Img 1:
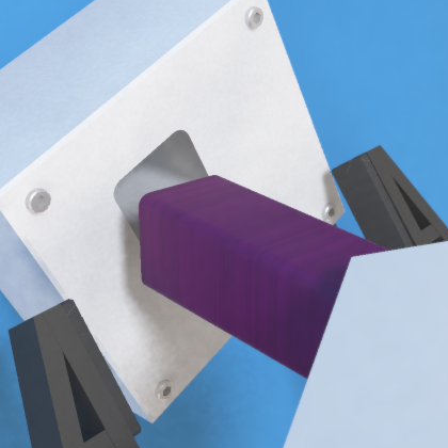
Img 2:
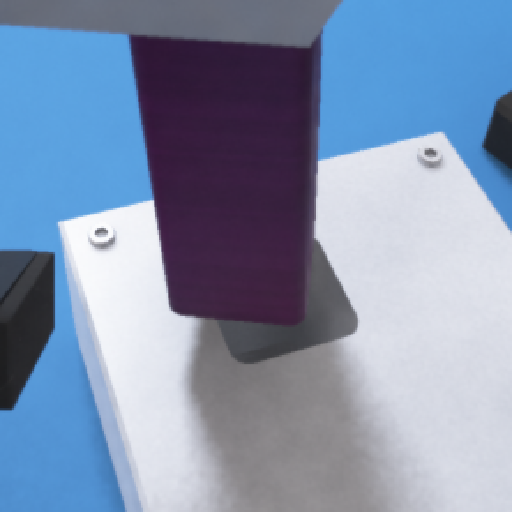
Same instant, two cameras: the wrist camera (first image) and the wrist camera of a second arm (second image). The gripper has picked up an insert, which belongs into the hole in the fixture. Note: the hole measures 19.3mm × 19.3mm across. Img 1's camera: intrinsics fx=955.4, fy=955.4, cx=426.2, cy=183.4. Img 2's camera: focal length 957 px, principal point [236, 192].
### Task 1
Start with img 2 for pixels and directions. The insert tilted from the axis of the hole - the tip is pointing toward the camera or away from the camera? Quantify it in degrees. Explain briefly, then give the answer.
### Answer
If it were straight, the insert would be seen about 37° from end-on
It's seen about 38° from end-on
Its tail end leans 38 - 37 = 1° away from the camera, so its tip points toward the camera
Answer: Toward, 1°
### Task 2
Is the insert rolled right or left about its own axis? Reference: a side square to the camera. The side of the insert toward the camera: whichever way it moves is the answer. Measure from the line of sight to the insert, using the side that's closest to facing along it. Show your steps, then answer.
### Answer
Across its tip, its midline runs from [178, 260] to [311, 271]
Square to the camera, that would run from [177, 268] to [311, 262]
So it's rolled about 10° left
Answer: Left
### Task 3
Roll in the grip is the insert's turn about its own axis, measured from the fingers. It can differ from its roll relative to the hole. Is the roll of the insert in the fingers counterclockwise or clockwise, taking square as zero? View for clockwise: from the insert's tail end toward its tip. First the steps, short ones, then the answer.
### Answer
Across its tip, its midline runs from [178, 260] to [311, 271]
Square in the fingers, that would run from [181, 287] to [304, 244]
So it's rolled about 30° clockwise
Answer: Clockwise
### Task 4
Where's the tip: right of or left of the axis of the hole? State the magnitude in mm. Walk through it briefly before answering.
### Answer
Tip at [244, 265], hole at [276, 295]
Gap along the axis ≈ 9.9 mm
Pushed straight in, it lands at [241, 307]
Its miss has a component of 34.3 px left
Scale that way ≈ 6.99 px/mm
Offset = 34.3 / 6.99 = 4.9 mm
Answer: Left, 4.9 mm
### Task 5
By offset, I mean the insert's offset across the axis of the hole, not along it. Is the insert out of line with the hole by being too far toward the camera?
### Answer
Yes
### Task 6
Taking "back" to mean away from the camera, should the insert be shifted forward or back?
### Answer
back
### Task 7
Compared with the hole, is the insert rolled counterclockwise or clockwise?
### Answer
Clockwise
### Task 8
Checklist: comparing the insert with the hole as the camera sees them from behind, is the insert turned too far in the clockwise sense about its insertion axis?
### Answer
Yes
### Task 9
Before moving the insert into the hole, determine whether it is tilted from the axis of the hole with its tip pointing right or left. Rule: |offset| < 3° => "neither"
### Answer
Right
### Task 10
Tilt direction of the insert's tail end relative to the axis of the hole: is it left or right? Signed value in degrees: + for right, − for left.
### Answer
-4
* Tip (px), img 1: [182, 229]
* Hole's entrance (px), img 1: [167, 193]
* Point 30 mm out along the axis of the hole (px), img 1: [282, 239]
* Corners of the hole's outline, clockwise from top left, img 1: [108, 190], [183, 123], [218, 196], [151, 261]
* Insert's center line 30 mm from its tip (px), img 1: [295, 286]
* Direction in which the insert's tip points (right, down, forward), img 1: [-0.76, -0.28, 0.59]
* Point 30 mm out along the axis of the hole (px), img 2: [293, 150]
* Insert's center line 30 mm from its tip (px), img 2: [235, 100]
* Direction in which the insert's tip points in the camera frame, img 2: [0.04, 0.67, 0.74]
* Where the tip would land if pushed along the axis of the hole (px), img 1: [147, 214]
